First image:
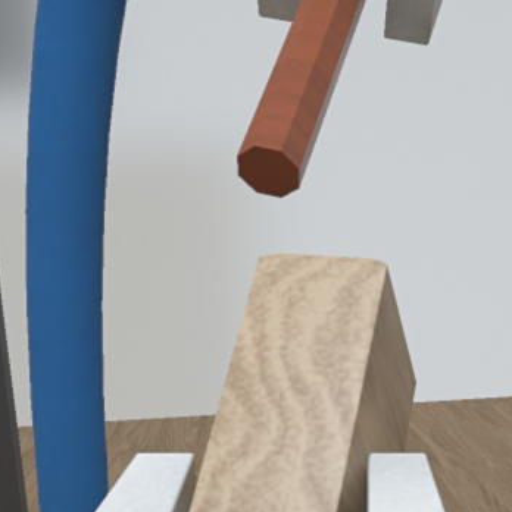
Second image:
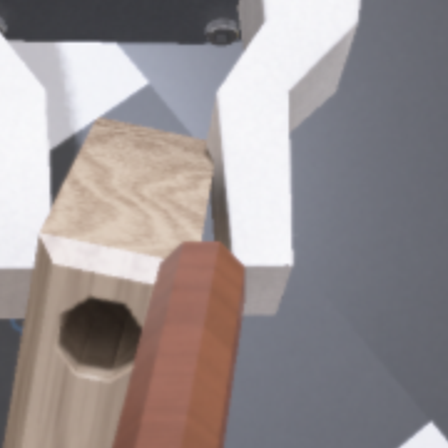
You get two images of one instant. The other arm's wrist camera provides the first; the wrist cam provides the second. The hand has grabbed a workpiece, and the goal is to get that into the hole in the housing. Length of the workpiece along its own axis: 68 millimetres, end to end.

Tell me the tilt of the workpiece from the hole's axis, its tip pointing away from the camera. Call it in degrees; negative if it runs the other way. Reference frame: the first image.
-7
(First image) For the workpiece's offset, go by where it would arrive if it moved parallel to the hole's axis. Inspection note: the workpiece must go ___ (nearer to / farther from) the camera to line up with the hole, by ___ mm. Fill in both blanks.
Farther from, 7.6 mm
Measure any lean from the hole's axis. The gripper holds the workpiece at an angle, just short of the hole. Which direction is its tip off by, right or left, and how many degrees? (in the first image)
Left, 3 degrees
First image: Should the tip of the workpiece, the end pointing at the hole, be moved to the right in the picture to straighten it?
Yes
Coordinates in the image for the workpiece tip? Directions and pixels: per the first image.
(268, 172)
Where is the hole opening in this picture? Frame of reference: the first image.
(340, 287)
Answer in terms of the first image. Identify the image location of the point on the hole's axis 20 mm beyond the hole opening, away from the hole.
(367, 166)
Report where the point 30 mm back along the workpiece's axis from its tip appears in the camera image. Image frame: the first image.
(324, 25)
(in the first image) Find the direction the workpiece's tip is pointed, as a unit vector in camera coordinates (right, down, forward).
[-0.21, 0.84, -0.51]
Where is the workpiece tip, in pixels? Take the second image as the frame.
(202, 280)
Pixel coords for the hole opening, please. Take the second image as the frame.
(99, 339)
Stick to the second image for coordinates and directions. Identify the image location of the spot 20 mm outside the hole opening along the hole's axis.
(75, 418)
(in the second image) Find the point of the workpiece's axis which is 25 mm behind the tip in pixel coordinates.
(175, 417)
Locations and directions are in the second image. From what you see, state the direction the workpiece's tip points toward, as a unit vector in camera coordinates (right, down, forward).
[0.04, -0.51, 0.86]
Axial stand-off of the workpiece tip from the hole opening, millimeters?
8.9 mm
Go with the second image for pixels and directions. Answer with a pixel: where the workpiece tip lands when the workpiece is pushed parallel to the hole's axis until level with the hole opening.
(207, 251)
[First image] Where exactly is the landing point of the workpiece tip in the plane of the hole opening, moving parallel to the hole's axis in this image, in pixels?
(252, 230)
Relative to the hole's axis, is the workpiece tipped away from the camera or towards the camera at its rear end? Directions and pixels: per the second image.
Away
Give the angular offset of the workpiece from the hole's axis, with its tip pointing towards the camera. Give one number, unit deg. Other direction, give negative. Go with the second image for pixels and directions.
8
